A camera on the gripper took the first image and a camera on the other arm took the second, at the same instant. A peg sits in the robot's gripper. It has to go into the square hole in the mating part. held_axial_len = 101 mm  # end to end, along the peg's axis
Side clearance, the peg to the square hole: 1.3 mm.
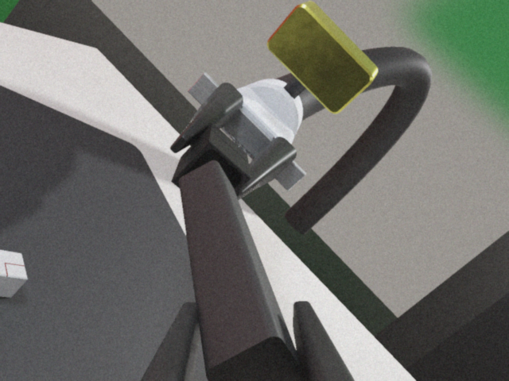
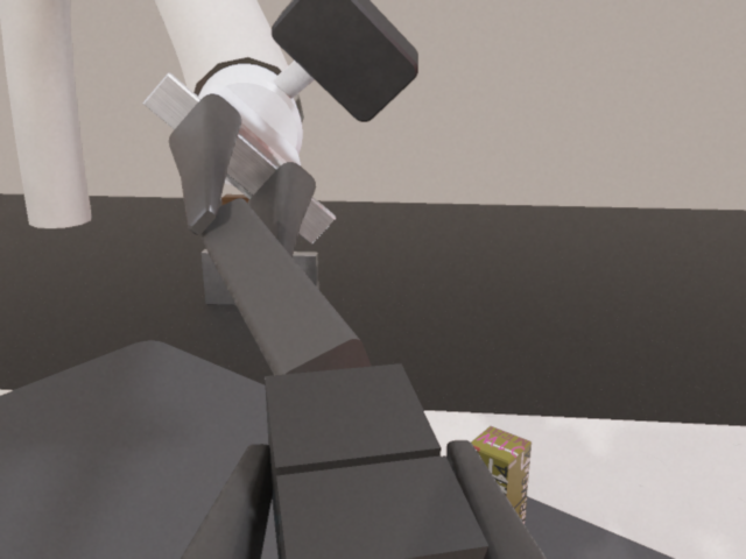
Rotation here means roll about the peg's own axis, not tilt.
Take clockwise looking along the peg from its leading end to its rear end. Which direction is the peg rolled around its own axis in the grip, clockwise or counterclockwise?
clockwise
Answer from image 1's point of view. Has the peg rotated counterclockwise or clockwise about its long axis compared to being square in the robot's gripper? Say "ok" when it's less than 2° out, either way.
counterclockwise
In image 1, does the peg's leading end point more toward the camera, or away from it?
away
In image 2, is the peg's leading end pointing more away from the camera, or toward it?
toward
